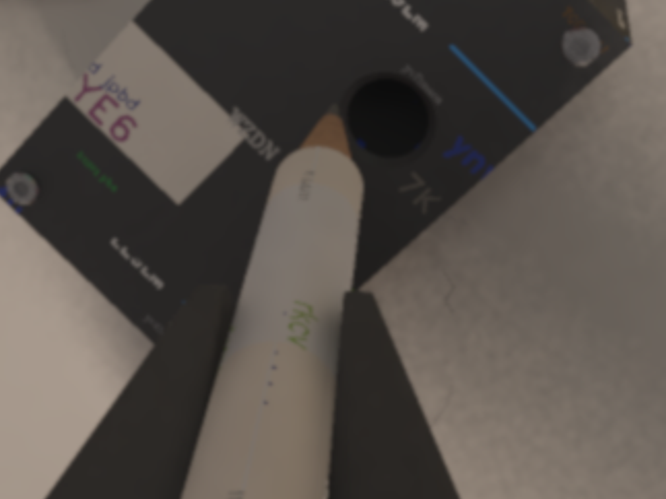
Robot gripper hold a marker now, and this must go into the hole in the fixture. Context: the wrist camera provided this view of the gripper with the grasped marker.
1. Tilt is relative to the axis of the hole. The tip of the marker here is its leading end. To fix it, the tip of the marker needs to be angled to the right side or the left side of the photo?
It needs to be angled to the right side.

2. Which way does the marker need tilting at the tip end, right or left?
Right

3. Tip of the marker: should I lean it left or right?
Right.

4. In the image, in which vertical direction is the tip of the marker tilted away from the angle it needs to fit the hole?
Up

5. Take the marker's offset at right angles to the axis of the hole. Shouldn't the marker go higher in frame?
No

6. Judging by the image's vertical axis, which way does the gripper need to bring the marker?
Down

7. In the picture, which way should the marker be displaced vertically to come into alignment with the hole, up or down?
Down

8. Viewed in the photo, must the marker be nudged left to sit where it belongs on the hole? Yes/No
No

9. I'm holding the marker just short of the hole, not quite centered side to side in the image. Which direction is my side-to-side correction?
Rightward.

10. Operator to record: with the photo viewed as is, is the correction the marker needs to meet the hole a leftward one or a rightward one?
Rightward
